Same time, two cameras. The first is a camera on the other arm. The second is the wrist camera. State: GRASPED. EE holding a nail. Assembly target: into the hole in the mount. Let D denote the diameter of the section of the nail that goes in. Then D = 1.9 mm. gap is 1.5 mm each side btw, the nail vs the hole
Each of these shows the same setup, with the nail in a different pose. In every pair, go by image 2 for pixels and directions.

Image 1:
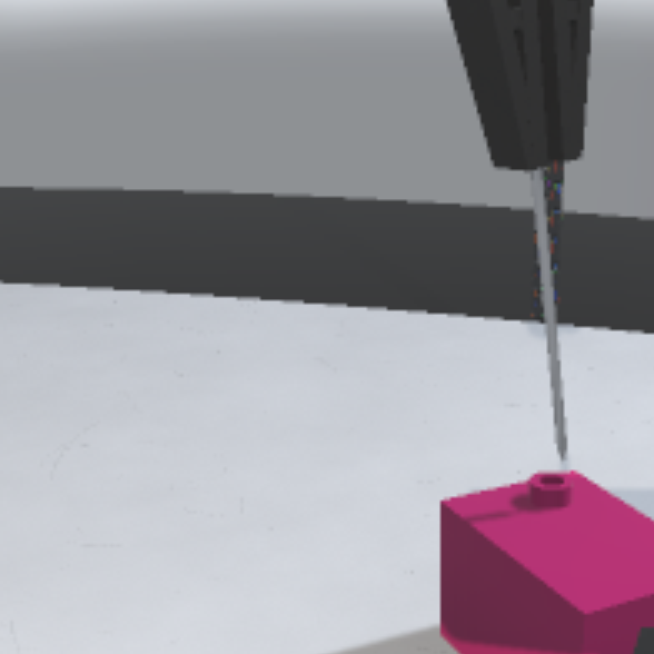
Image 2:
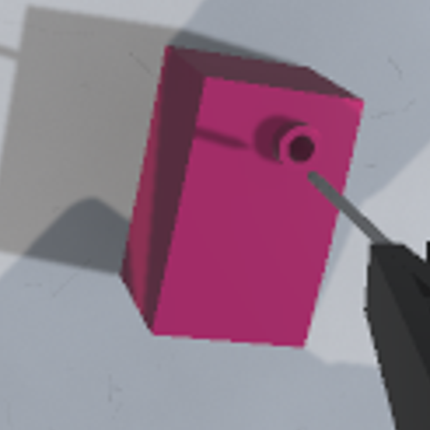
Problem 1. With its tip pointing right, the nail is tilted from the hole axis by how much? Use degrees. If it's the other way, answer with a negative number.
6
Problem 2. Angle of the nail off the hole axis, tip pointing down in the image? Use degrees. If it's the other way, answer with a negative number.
4
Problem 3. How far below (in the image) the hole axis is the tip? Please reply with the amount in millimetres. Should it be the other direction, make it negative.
2.9
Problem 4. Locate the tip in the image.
x=309, y=173
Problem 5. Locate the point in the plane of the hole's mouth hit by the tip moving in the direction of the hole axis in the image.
x=300, y=165

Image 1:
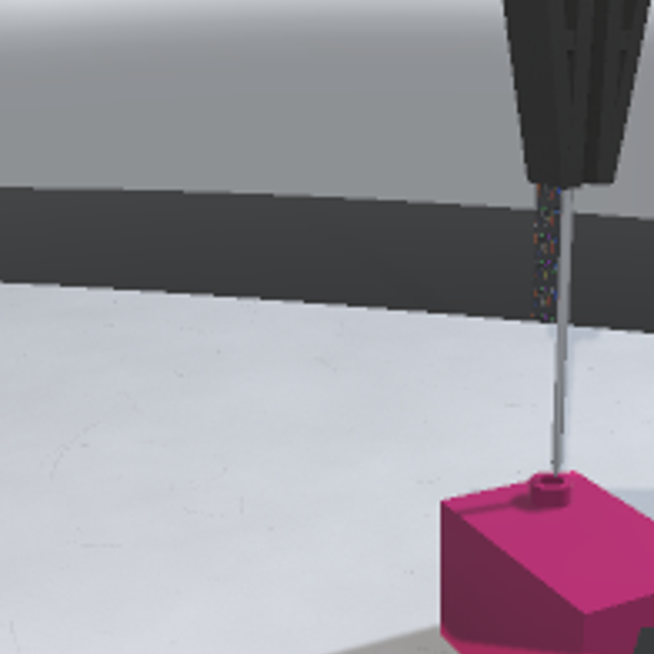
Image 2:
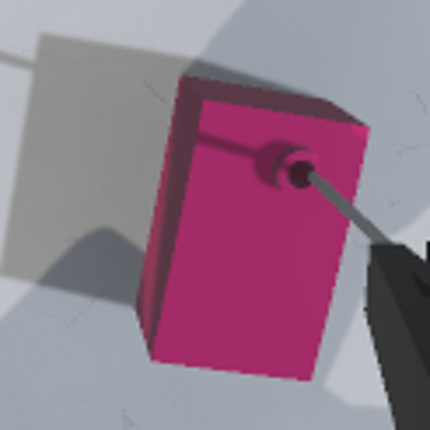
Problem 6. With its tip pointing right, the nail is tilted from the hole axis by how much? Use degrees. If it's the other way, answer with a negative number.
0
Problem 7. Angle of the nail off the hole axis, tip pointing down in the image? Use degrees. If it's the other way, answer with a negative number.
0
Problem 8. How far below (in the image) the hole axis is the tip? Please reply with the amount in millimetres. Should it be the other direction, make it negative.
-0.2
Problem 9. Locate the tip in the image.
x=309, y=173
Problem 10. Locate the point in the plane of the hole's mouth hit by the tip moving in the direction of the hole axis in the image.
x=309, y=173

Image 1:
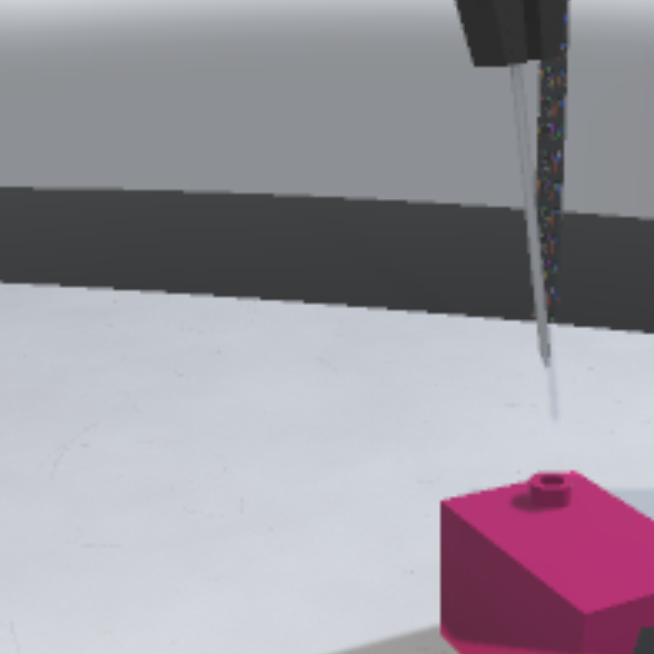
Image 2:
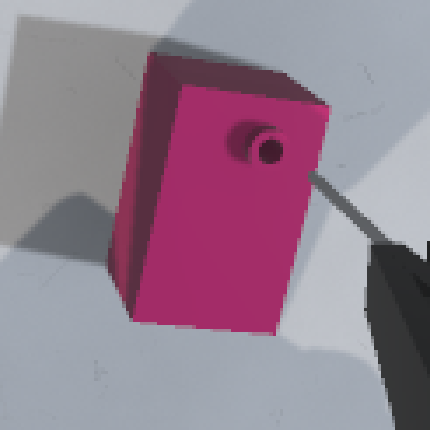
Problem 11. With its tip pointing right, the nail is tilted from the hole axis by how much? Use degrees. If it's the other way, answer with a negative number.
6
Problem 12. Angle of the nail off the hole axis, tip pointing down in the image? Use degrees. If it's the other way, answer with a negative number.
5
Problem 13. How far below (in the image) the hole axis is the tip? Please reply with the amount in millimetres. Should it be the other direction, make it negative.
-2.4
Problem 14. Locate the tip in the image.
x=309, y=173
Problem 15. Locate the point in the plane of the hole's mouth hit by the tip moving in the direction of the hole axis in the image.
x=271, y=138

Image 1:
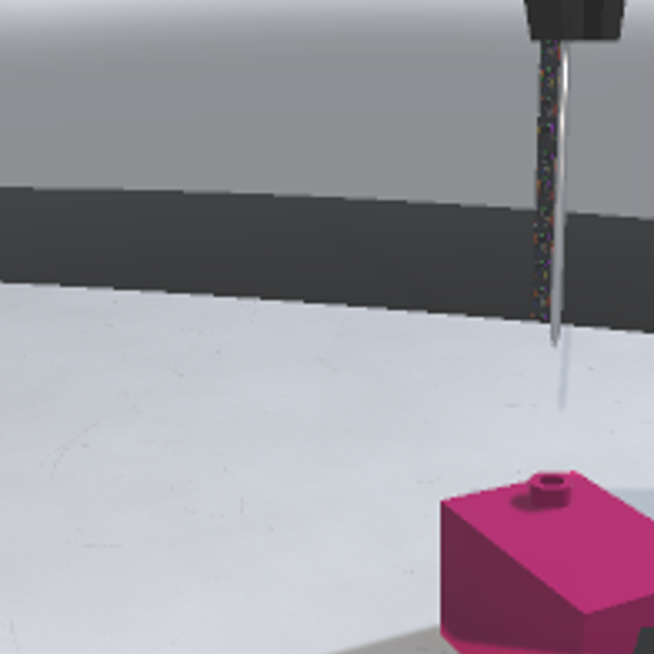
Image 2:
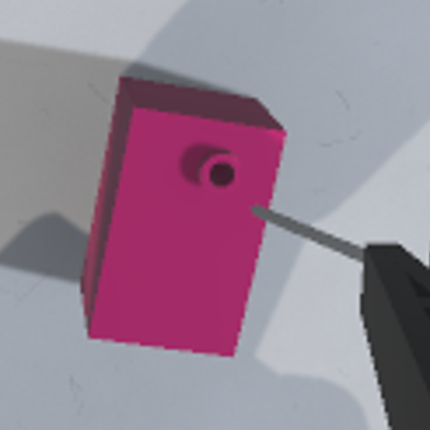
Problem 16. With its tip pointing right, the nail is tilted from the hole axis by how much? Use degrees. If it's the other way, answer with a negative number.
-9
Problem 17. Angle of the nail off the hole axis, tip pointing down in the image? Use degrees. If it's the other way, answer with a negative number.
9
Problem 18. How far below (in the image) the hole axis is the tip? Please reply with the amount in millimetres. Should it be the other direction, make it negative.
-1.4
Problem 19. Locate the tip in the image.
x=251, y=208
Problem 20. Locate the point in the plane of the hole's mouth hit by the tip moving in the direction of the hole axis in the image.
x=226, y=167

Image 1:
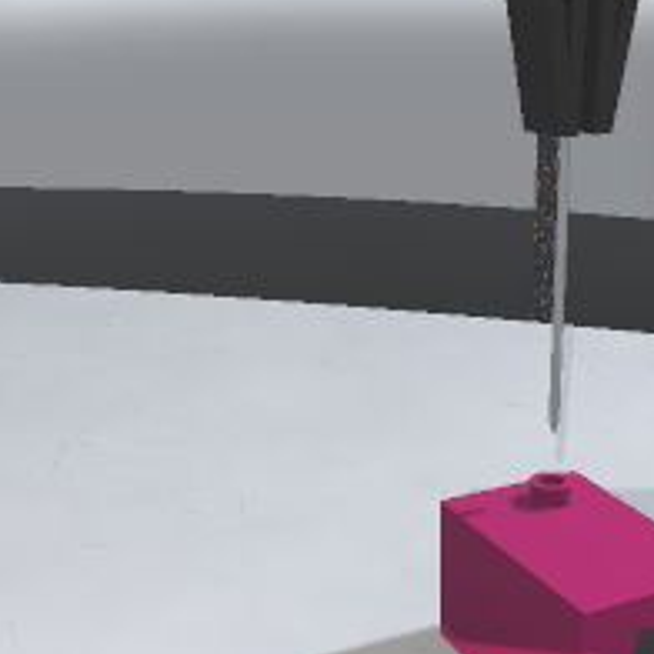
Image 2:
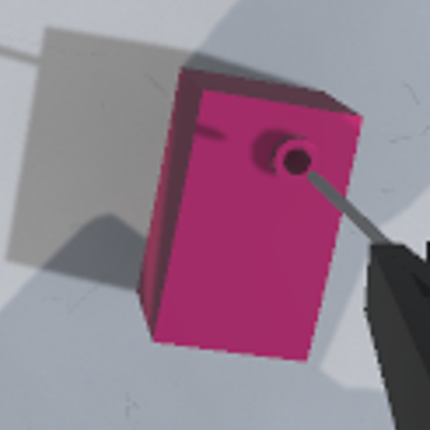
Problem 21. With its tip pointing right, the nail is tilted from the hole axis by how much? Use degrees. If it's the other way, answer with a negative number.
0
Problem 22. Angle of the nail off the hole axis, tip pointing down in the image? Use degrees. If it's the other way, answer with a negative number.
0
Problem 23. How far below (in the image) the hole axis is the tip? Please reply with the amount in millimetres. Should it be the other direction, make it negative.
0.0
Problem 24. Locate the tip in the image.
x=309, y=173
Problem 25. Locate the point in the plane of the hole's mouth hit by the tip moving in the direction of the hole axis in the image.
x=297, y=161
